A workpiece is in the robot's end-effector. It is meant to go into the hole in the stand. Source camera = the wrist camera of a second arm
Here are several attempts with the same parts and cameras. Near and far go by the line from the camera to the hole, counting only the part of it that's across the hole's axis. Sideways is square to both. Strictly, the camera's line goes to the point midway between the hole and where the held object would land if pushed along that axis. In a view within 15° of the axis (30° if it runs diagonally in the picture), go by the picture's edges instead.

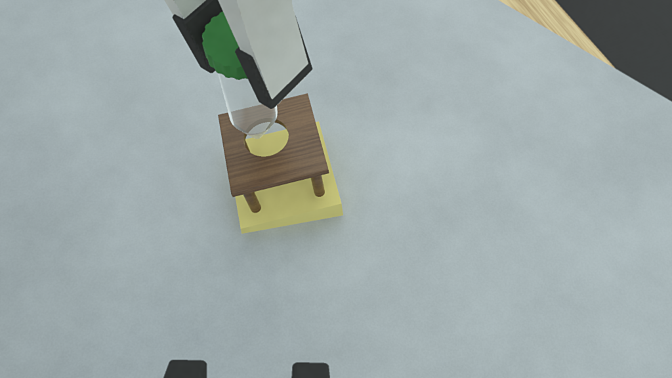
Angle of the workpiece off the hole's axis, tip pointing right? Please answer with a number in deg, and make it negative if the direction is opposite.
-5
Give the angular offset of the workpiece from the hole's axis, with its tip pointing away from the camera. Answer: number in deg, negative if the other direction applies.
+6
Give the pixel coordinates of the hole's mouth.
[265, 136]
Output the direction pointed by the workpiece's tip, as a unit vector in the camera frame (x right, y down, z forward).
[-0.05, 0.40, 0.91]

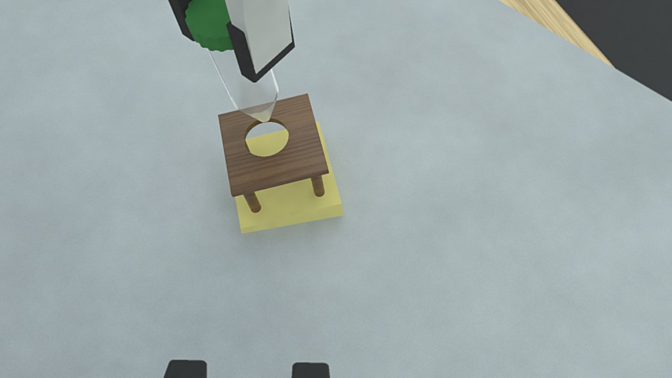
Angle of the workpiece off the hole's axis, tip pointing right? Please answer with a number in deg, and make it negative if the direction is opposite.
+2
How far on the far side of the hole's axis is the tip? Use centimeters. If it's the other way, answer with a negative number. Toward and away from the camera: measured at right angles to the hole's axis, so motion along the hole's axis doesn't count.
+0.64
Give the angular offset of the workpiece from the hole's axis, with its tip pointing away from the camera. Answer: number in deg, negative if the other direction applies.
+1
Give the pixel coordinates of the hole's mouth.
[265, 136]
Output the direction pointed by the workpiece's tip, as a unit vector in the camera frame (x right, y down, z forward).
[0.11, 0.44, 0.89]

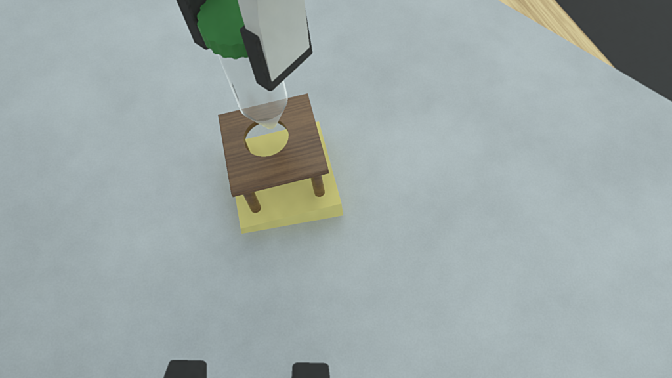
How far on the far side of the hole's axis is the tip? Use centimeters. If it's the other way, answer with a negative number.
-0.19
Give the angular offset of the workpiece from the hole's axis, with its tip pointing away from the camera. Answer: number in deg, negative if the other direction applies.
+2
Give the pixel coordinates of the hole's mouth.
[265, 136]
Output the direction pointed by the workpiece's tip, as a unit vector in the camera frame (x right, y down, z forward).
[0.06, 0.43, 0.90]
